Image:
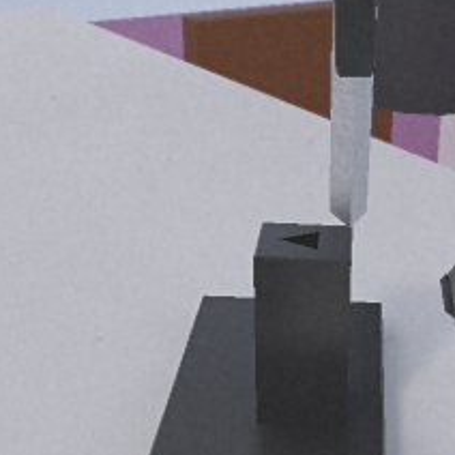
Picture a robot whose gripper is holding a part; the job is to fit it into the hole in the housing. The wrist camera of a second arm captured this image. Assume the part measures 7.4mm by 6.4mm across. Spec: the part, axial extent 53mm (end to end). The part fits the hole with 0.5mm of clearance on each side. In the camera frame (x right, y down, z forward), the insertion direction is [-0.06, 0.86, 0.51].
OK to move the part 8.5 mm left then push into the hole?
Not yet. Tilt the part's back end 10 degrees farther from the camera, pivoting on its tip. Twist it 24 degrees counterclockwise, as seen from its back end. Then make that move, and guide it straight in.

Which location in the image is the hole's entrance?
(305, 239)

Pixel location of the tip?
(348, 218)

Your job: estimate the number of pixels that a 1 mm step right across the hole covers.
5.1

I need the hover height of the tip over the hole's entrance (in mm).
5.0 mm

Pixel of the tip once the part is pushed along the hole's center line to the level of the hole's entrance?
(347, 241)

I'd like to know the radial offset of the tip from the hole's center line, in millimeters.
8.5 mm
